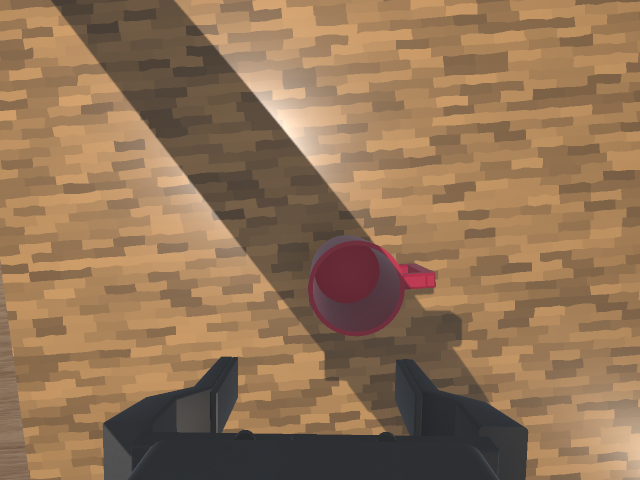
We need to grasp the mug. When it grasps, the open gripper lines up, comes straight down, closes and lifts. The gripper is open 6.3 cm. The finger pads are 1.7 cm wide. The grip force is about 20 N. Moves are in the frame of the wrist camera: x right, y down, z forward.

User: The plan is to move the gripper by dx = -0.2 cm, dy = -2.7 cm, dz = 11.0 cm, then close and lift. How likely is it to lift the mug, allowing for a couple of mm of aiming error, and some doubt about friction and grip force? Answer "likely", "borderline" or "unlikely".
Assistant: borderline

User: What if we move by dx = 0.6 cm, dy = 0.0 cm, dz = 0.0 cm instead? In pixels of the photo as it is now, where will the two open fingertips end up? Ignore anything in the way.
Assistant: (252, 377) and (409, 379)

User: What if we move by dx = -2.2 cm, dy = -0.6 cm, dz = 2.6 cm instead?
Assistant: (206, 342) and (338, 344)

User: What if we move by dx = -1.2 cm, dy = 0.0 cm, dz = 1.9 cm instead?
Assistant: (221, 360) and (358, 362)

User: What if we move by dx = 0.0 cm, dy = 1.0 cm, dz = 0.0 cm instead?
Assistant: (239, 401) and (395, 403)

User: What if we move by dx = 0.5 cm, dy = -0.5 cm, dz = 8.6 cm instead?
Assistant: (277, 316) and (373, 318)

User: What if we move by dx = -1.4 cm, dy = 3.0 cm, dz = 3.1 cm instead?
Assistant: (225, 412) and (352, 414)

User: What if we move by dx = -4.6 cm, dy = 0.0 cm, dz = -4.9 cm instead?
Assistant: (11, 455) and (258, 459)
